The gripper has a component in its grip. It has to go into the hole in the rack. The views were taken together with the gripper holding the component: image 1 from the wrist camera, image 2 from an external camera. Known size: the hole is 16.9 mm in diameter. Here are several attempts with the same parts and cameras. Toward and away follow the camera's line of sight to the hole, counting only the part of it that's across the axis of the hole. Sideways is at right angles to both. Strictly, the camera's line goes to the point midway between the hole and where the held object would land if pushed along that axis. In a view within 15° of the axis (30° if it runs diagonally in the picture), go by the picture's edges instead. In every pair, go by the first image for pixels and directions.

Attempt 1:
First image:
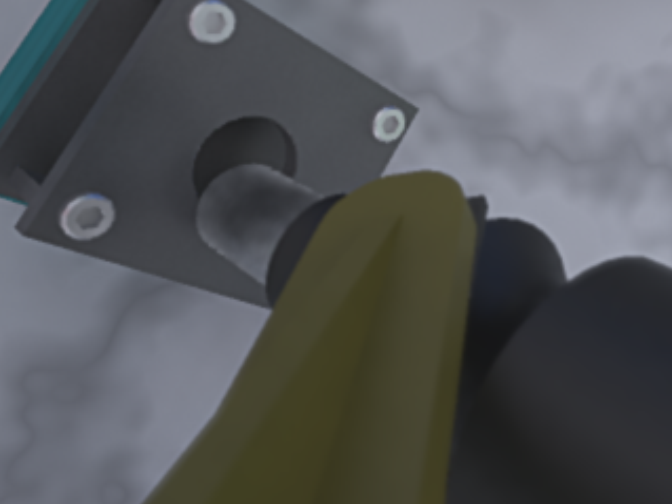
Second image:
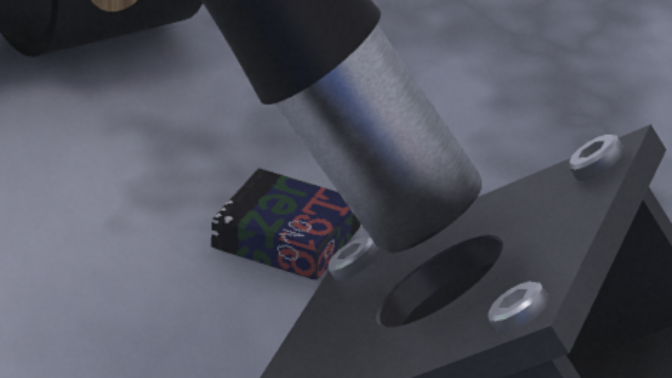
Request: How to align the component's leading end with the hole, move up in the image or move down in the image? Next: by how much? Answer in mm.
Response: Up, 5.7 mm
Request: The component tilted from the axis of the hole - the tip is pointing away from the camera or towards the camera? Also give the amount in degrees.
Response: Towards, 1 degree
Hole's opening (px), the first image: [247, 167]

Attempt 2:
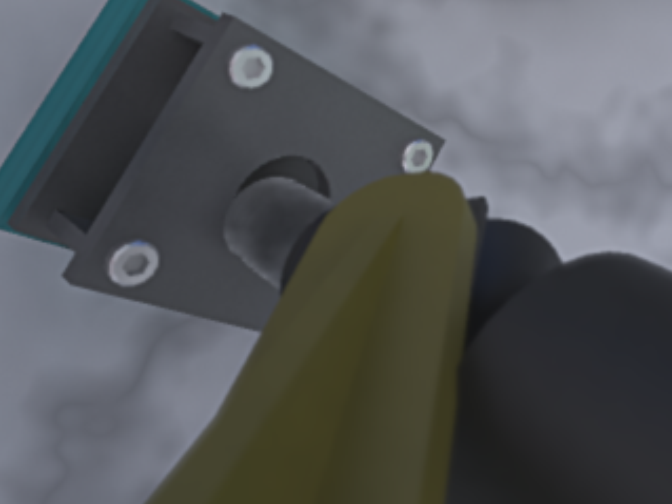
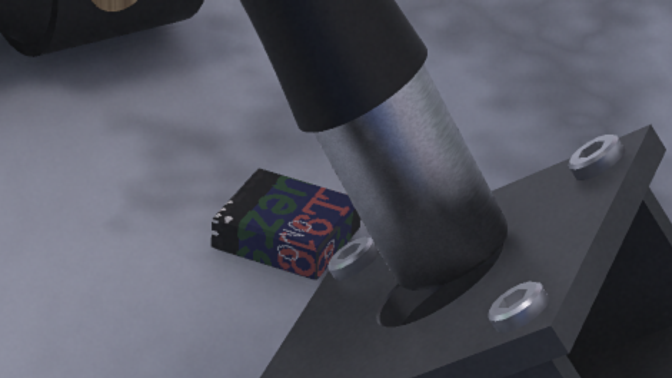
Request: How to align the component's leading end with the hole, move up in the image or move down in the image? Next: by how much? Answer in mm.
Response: Up, 3.0 mm
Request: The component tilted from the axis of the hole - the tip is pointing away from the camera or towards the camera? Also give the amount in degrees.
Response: Away, 6 degrees
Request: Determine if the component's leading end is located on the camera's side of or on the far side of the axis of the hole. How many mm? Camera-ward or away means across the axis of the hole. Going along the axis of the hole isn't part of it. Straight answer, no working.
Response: Camera's side, 1.4 mm
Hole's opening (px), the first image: [283, 205]

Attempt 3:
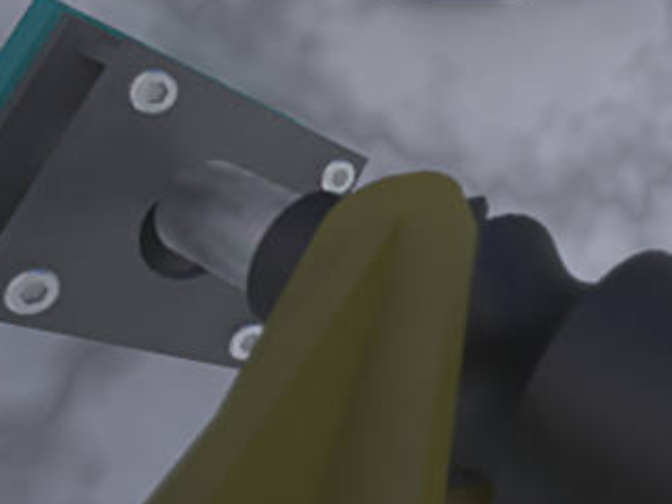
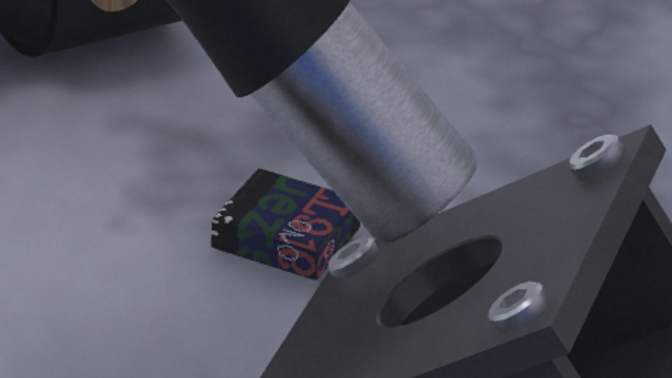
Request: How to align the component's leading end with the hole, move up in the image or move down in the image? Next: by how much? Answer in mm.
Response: Down, 3.5 mm
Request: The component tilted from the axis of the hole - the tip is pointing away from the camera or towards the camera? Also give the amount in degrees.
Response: Towards, 6 degrees
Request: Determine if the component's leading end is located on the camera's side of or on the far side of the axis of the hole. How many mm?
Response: Camera's side, 9.1 mm
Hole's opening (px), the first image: [195, 229]

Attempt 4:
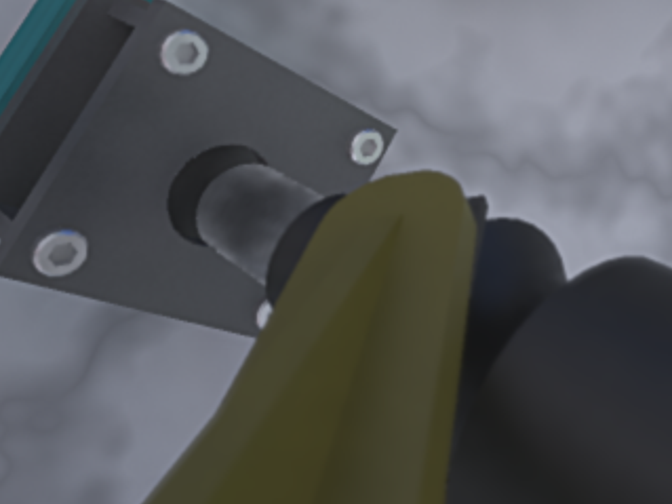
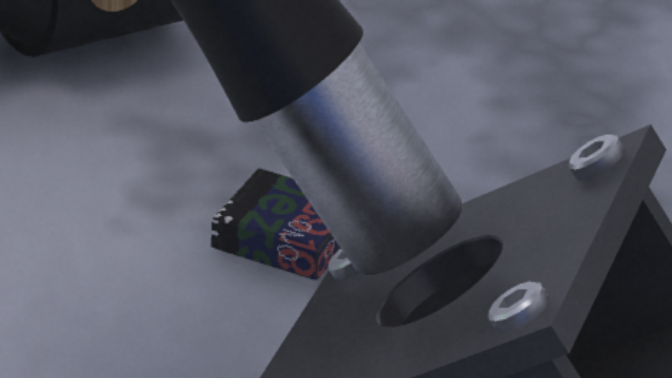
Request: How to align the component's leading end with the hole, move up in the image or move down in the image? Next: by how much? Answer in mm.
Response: 0.0 mm
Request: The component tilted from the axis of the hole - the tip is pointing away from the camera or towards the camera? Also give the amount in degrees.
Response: 0 degrees
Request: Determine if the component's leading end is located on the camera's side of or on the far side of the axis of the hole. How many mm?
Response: 0.0 mm
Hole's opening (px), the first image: [223, 195]

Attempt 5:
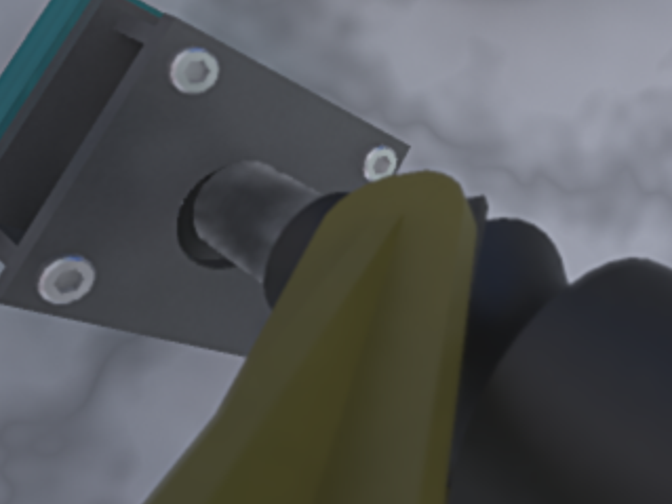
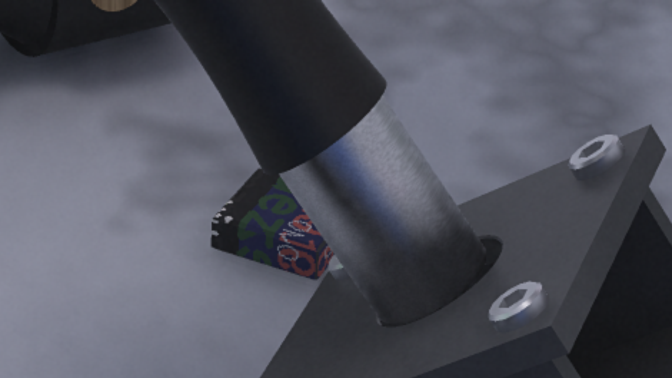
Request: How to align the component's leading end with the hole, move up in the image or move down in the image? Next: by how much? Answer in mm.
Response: Down, 2.0 mm
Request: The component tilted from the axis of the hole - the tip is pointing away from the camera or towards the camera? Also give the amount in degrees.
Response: Towards, 1 degree
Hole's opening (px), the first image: [233, 216]

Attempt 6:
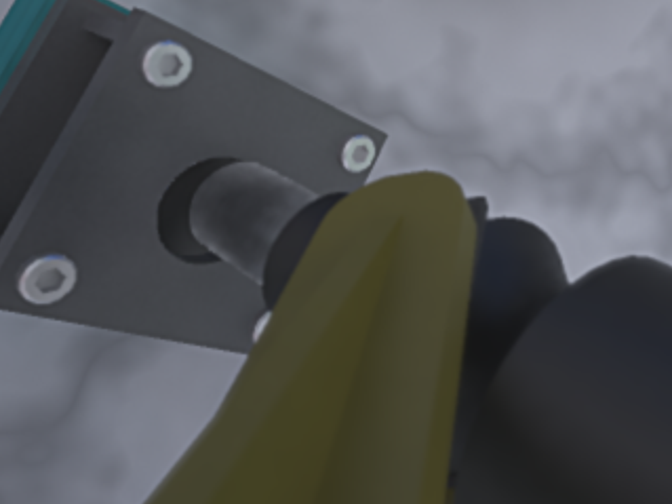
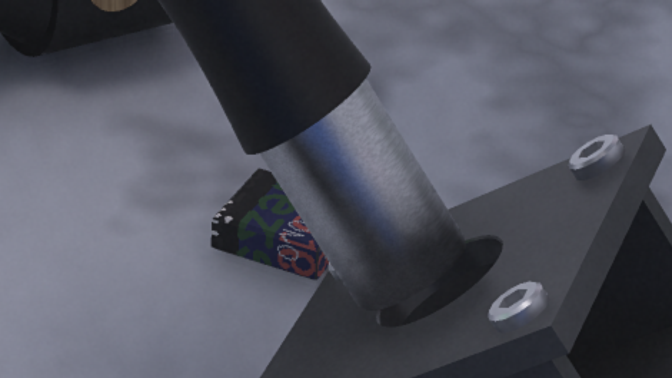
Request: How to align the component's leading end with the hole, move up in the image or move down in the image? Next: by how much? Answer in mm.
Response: Down, 2.1 mm
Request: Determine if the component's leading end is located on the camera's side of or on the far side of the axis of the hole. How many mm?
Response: Far side, 1.0 mm
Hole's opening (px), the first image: [214, 210]
